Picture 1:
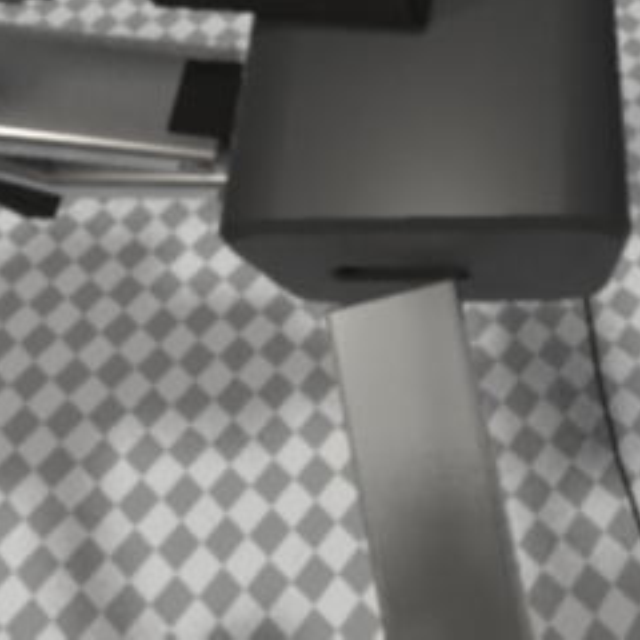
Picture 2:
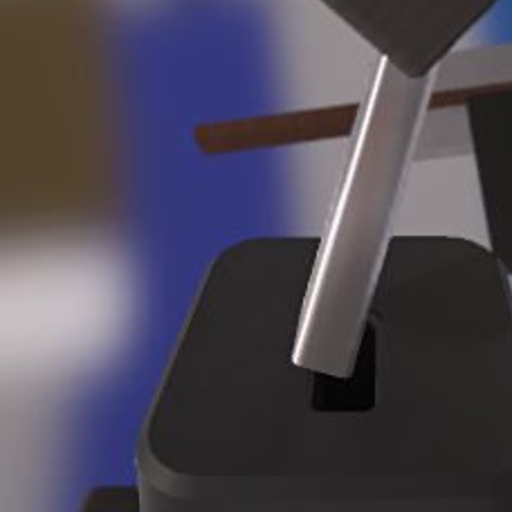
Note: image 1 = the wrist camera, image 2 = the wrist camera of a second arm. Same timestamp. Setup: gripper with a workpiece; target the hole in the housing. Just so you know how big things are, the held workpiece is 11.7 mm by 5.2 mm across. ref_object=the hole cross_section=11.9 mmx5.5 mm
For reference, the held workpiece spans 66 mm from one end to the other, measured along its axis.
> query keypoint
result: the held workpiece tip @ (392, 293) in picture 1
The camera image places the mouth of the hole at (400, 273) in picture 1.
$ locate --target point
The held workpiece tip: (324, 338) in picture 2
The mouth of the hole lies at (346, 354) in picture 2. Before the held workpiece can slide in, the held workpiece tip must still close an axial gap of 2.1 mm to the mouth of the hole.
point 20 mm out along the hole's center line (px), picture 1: (385, 527)
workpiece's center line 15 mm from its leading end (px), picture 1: (428, 470)
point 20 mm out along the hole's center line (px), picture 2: (342, 152)
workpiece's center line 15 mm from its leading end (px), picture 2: (370, 177)
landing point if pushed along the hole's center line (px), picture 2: (325, 357)
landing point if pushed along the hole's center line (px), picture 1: (393, 269)
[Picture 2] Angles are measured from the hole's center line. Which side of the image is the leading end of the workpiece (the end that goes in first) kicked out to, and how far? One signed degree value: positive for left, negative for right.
17°
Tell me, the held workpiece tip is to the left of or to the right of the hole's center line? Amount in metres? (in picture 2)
0.002 m left
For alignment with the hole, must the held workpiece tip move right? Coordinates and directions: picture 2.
yes
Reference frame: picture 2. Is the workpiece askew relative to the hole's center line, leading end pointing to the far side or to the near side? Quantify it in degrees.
12° to the near side
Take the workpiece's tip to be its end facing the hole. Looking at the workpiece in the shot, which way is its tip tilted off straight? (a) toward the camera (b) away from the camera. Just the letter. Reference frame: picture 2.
a
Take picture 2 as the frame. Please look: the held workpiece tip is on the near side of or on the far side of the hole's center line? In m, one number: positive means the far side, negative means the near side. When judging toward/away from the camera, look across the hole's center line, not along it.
0.000
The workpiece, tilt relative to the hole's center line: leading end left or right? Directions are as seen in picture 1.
left
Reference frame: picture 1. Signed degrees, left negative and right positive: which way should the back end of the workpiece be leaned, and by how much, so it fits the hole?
-15°
